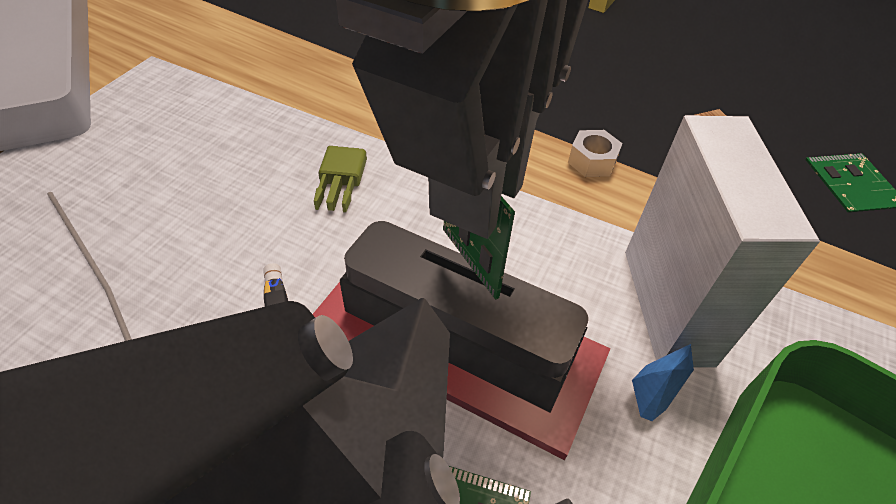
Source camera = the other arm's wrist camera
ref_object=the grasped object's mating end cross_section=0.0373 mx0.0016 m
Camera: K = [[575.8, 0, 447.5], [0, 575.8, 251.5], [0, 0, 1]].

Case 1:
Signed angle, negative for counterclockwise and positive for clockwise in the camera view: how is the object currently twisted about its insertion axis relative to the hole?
31.9°
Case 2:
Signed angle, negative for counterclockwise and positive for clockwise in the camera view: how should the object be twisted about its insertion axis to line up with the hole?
-31.9°
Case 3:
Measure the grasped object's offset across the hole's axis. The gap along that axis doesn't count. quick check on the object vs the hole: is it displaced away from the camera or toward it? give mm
toward the camera, 8 mm
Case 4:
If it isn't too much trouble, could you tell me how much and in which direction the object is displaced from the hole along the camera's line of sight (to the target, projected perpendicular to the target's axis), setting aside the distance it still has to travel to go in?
8 mm toward the camera
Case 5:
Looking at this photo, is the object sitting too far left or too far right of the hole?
It's sitting too far right.
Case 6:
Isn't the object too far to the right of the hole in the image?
Yes
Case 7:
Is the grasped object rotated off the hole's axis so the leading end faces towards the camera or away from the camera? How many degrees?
0.0°
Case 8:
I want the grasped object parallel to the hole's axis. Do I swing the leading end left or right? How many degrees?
0.0°
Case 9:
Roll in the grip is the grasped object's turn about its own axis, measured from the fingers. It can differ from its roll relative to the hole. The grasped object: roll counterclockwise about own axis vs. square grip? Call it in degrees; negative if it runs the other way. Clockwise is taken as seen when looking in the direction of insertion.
-31.9
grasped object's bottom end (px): (469, 262)
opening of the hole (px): (466, 272)
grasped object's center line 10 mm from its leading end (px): (471, 245)
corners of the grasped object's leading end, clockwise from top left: (443, 230), (446, 228), (499, 298), (495, 300)
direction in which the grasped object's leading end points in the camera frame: [-0.04, 0.64, 0.77]
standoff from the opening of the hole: 0.016 m
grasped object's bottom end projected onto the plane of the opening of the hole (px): (467, 288)
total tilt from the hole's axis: 0.0°
